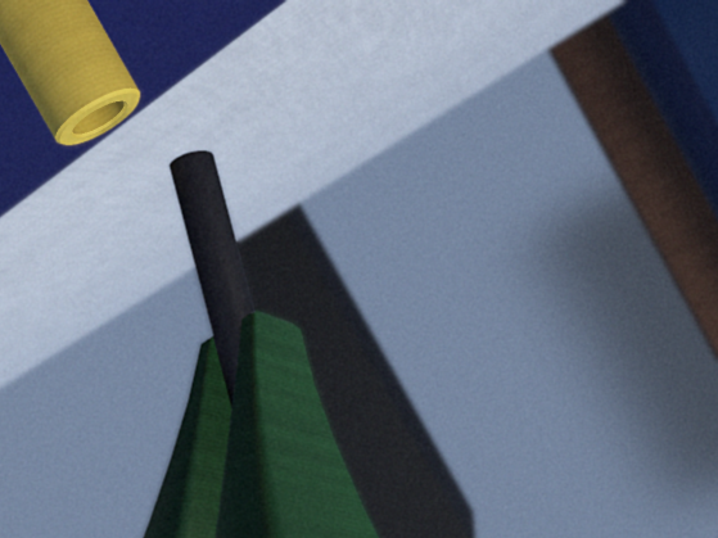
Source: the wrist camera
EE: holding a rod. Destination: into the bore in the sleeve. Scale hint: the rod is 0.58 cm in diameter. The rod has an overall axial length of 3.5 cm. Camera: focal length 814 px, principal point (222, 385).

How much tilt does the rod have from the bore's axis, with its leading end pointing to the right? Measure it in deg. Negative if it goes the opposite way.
+15
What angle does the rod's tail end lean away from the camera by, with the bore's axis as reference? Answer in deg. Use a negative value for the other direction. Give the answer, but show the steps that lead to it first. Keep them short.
If it were straight, the rod would be seen about 78° from end-on
It's seen about 68° from end-on
Its tail end leans 78 - 68 = 10° nearer to the camera, so its leading end points further from the camera
Final answer: -10
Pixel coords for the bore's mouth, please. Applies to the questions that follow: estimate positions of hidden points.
(99, 119)
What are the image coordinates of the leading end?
(191, 161)
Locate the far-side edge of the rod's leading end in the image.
(194, 169)
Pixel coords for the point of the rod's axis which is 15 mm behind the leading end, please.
(221, 274)
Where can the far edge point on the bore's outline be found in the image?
(105, 127)
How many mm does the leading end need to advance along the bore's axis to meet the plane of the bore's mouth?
10.2 mm
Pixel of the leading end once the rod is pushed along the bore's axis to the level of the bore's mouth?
(150, 89)
